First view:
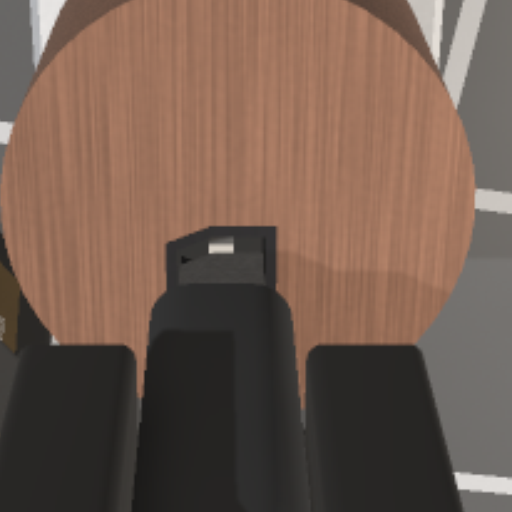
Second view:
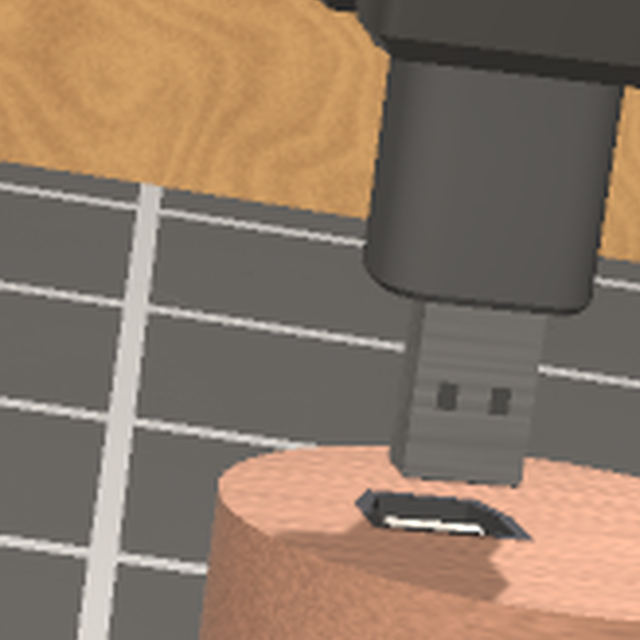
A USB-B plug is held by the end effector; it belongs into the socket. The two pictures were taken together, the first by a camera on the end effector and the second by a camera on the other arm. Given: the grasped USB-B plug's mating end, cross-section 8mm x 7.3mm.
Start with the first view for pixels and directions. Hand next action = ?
It's lined up and straight, so guide it straight in.
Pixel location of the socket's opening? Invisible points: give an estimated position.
x=221, y=280
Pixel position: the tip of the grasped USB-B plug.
x=221, y=292
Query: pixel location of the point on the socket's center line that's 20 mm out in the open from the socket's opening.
x=220, y=391
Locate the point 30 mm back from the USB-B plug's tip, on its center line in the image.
x=221, y=481
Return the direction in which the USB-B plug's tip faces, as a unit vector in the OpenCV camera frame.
[0.00, -0.49, 0.87]
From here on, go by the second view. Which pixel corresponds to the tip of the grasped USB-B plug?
x=448, y=470
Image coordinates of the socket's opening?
x=437, y=514
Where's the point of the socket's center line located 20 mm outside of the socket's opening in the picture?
x=481, y=215
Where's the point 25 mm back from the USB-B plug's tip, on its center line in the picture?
x=503, y=91
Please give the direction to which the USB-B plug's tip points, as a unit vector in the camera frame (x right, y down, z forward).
[-0.15, 0.93, 0.33]
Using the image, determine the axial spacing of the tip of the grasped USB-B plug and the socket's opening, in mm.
3.1 mm
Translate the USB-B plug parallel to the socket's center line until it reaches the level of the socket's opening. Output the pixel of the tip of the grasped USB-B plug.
x=442, y=515
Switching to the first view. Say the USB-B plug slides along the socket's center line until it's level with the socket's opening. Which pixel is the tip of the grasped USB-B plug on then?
x=221, y=277
